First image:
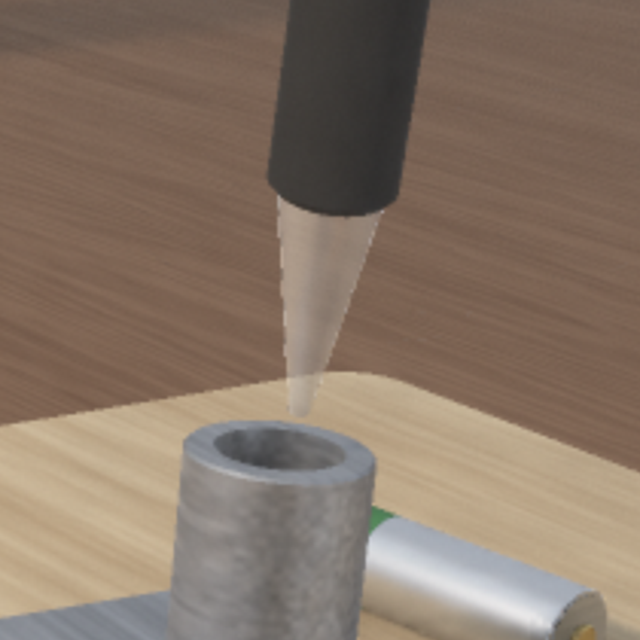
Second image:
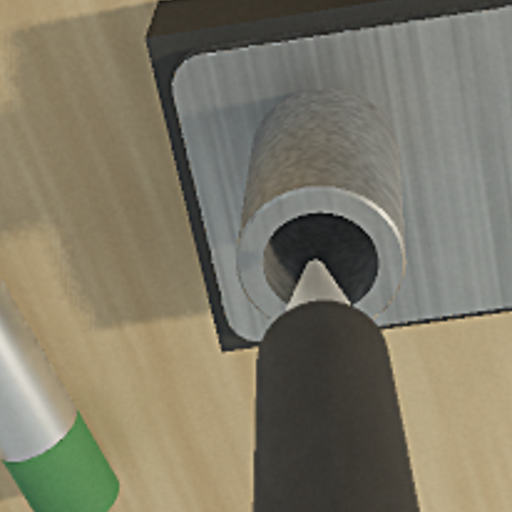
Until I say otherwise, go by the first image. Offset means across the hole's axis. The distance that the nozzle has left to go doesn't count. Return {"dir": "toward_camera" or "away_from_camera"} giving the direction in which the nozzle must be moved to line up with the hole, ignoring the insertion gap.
{"dir": "away_from_camera"}
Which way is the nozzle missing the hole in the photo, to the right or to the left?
It's missing it to the right.
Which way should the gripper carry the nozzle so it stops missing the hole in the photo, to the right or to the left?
It should carry it to the left.
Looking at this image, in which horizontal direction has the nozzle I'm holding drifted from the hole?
To the right.
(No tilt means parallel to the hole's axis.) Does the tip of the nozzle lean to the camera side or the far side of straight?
It leans to the far side, by 12°.
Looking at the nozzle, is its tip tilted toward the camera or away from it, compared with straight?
away
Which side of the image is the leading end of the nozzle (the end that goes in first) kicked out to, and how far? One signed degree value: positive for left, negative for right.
2°
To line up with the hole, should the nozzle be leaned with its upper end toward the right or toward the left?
Its upper end should be leaned toward the left.
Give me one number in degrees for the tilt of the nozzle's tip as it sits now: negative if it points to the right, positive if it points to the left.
+2°
